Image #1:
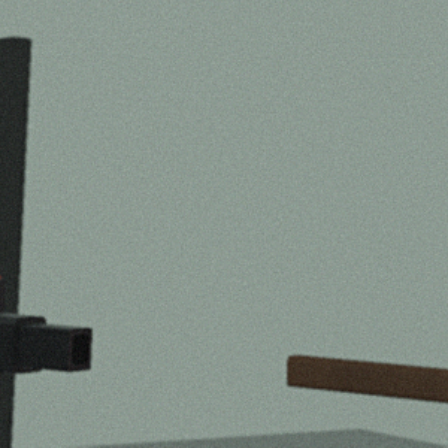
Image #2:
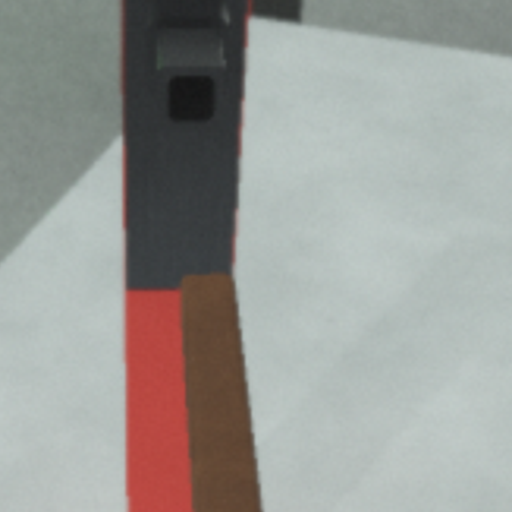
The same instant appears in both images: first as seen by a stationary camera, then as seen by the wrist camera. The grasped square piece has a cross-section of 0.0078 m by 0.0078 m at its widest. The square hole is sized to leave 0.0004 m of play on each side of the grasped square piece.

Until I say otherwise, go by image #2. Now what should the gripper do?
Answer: It's lined up and straight, so slide it straight in.

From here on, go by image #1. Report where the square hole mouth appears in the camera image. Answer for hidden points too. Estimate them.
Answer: (80, 349)

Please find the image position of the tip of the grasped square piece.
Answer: (293, 370)

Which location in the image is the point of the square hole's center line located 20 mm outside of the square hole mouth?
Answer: (141, 355)

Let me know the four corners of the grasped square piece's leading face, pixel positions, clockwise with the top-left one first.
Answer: (287, 355), (300, 354), (299, 385), (286, 387)

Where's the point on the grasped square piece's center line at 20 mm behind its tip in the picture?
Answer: (366, 377)

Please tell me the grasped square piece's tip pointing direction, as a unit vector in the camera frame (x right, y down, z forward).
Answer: [-0.85, 0.04, 0.52]

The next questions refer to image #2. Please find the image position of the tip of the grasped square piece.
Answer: (207, 298)

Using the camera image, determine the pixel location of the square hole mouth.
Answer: (191, 98)

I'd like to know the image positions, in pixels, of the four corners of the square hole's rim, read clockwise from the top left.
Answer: (167, 75), (215, 75), (213, 121), (167, 121)

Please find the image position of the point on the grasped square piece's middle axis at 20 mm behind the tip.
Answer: (215, 381)

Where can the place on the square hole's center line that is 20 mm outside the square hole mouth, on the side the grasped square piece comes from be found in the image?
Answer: (195, 150)

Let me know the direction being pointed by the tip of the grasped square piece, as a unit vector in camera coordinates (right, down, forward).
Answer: [-0.01, -0.70, 0.71]

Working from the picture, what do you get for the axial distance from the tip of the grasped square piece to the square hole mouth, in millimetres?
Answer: 66

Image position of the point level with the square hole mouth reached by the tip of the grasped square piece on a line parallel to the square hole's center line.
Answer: (192, 98)

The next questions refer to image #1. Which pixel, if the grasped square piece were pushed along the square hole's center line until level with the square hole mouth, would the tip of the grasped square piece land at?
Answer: (80, 349)
